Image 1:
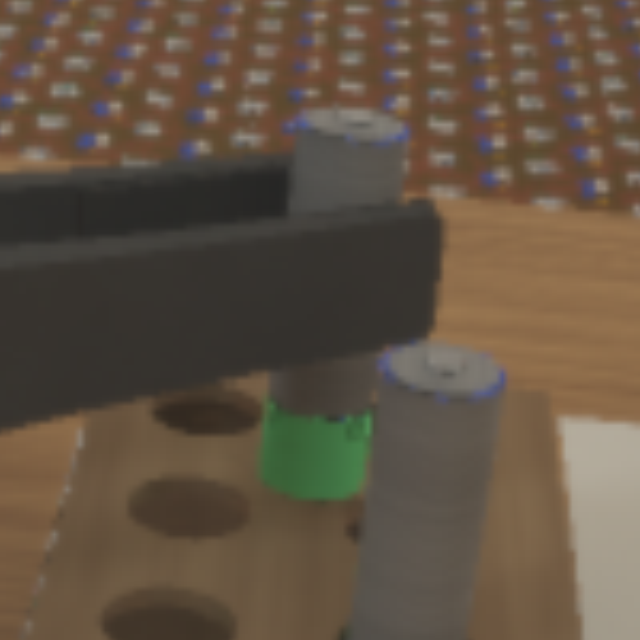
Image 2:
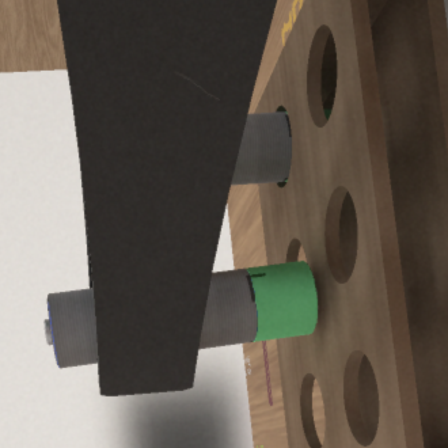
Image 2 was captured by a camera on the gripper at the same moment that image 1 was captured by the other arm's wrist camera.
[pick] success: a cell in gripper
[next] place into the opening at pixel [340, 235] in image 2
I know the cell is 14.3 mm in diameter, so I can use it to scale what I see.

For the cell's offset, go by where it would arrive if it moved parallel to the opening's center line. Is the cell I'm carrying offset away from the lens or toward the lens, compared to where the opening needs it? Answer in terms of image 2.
It's offset away from the lens.
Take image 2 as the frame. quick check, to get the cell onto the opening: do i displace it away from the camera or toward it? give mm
toward the camera, 13.4 mm
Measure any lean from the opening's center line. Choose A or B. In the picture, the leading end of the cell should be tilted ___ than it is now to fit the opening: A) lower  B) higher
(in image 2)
A
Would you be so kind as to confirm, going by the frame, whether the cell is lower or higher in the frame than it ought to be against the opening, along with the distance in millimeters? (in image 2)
Lower, 10.7 mm
